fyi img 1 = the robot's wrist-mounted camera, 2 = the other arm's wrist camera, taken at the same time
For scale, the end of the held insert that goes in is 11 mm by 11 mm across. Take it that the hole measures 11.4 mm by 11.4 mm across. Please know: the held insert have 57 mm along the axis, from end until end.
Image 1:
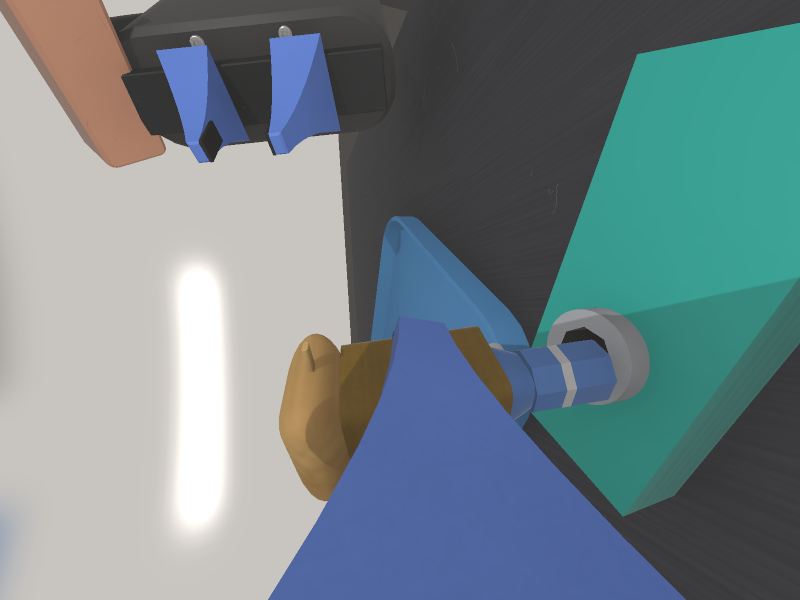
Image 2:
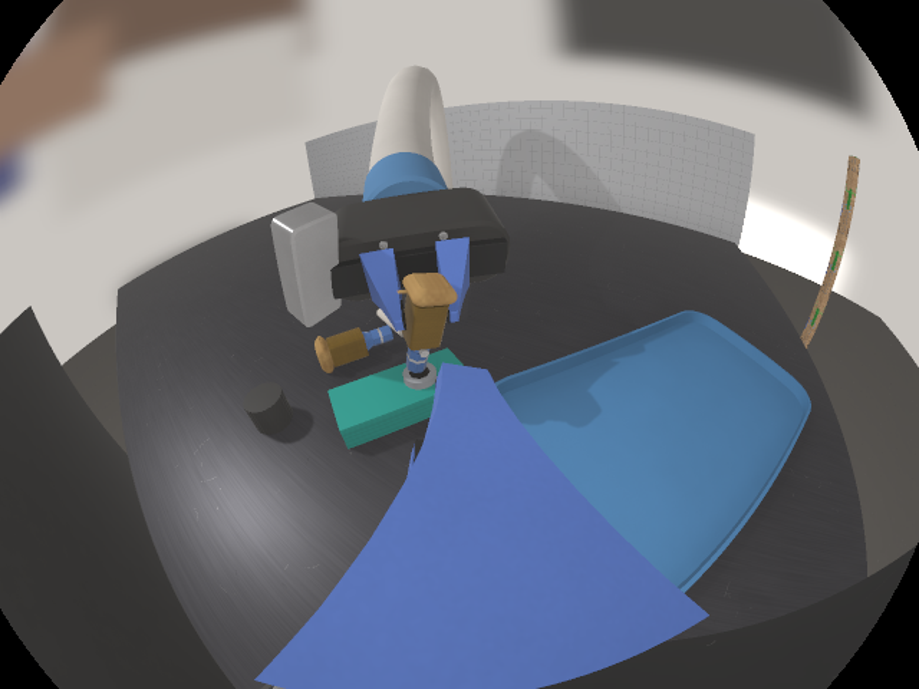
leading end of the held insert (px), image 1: (594, 368)
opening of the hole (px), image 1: (583, 356)
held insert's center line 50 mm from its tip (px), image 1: (334, 410)
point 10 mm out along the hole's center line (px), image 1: (544, 362)
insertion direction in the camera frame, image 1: [0.94, -0.06, 0.34]
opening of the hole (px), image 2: (419, 371)
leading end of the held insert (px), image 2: (415, 366)
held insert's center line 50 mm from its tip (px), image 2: (428, 292)
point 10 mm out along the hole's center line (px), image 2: (417, 358)
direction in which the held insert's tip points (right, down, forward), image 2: [-0.18, 0.75, 0.64]
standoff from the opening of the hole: 1.6 mm
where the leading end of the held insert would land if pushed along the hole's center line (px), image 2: (416, 368)
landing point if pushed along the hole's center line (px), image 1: (600, 367)
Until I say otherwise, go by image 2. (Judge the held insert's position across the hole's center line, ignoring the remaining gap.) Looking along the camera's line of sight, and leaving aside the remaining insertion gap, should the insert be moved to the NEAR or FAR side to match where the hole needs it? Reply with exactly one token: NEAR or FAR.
NEAR
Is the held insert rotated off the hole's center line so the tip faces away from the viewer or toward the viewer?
away
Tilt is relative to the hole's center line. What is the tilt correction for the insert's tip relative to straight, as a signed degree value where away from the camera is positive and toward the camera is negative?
-8°
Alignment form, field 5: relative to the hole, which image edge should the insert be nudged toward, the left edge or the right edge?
Right edge
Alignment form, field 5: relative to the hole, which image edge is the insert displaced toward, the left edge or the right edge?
Left edge
